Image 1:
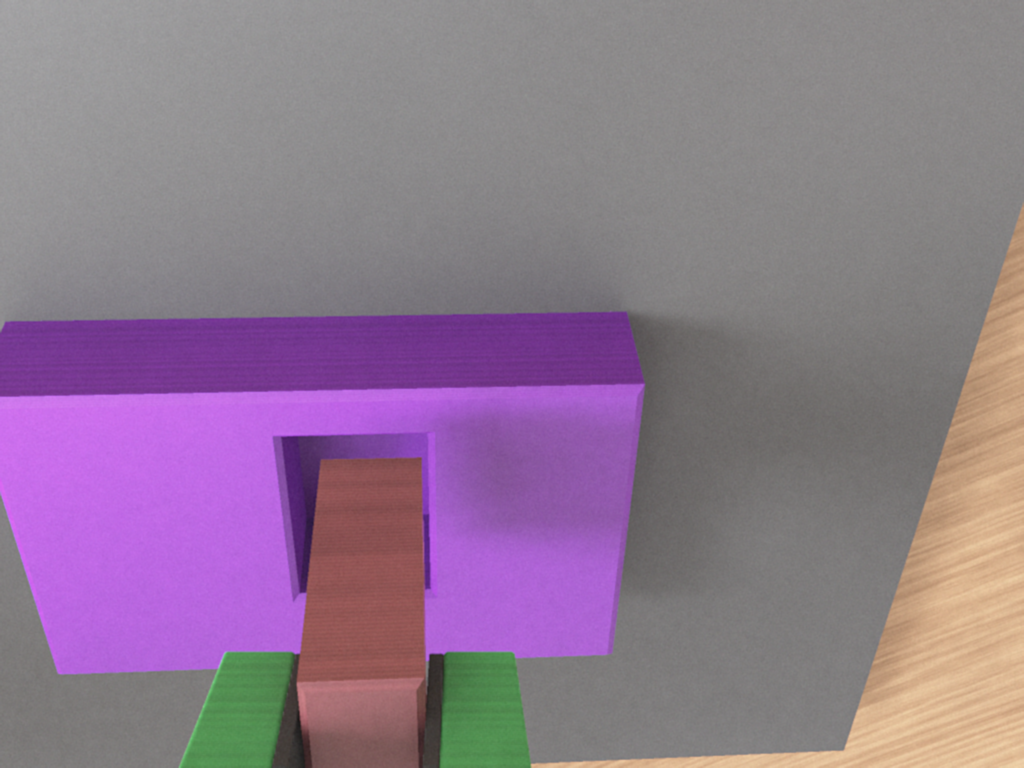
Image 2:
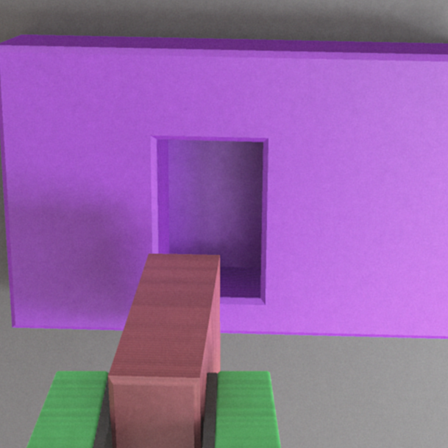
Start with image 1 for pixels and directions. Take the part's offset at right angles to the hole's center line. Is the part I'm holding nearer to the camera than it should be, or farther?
It's nearer than it should be.
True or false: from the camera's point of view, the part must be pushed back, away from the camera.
True
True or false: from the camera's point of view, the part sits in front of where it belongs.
True
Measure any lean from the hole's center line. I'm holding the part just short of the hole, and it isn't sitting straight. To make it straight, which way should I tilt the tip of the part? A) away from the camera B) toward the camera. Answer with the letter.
B
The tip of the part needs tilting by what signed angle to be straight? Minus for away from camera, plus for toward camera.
+5.9°
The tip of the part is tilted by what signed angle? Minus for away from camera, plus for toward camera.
-5.9°
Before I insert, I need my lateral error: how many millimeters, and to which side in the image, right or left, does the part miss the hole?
2 mm, right
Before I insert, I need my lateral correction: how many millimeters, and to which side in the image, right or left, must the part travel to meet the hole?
2 mm, left
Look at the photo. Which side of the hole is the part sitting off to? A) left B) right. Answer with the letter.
B
